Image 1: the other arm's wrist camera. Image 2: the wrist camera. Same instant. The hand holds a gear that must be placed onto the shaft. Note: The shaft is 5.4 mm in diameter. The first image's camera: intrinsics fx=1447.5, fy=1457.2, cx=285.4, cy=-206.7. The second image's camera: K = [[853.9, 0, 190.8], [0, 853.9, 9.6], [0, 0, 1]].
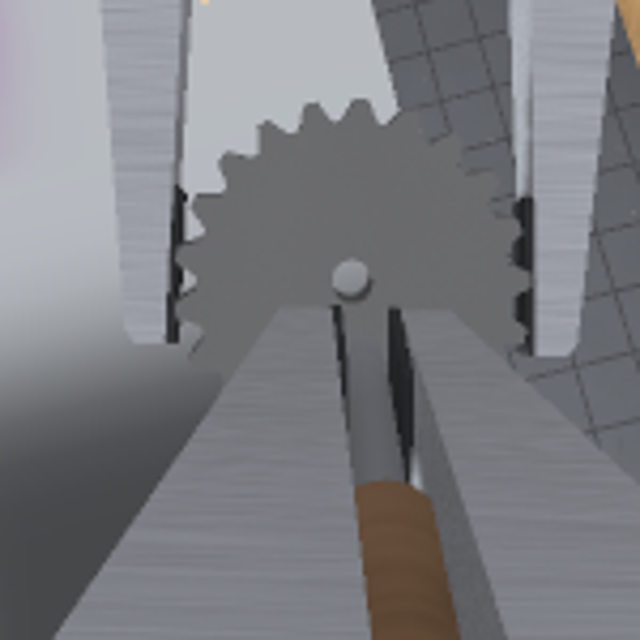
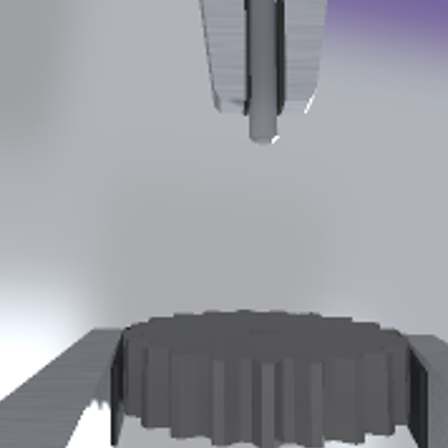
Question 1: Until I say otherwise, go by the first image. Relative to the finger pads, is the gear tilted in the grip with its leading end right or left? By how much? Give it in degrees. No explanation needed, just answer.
0 degrees
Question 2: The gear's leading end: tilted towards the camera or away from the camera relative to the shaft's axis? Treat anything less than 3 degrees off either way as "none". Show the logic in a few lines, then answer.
Leading end at (352, 281)
10 mm back along its center line: (349, 275)
If it were straight, that would be at (349, 262)
The difference has a component of 12.6 px away from the camera
At about 6.91 px/mm, that's 12.6 / 6.91 = 1.8 mm
Its tail end leans asin(1.8 / 10) = 10° that way, so its leading end points towards the camera
So: Towards
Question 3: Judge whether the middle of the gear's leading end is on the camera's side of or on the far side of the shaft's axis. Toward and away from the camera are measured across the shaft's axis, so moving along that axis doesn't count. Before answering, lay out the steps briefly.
The first image: leading end at (352, 281), shaft at (360, 356)
The second image: leading end at (264, 332), shaft at (263, 142)
Let g be the gap along the axis, d the offset away from the first image's camera, and s the offset to the right in the first image
s ≈ 0.1 mm
In the first image it looks 9.8 mm out along the axis: 0.32 g - 0.95 d = 9.8
In the second image it looks 33.7 mm out along the axis: 0.98 g + 0.21 d - 0.05 s = 33.7
Solving: g = 34.1 mm, d = 1.2 mm
So: Far side
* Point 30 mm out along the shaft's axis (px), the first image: (351, 281)
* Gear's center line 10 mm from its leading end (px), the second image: (264, 391)
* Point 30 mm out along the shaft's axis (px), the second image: (266, 307)
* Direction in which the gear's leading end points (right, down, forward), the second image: [0.01, -0.98, 0.18]
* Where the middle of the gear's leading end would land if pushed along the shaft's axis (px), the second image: (261, 143)
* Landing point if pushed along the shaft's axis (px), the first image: (363, 367)
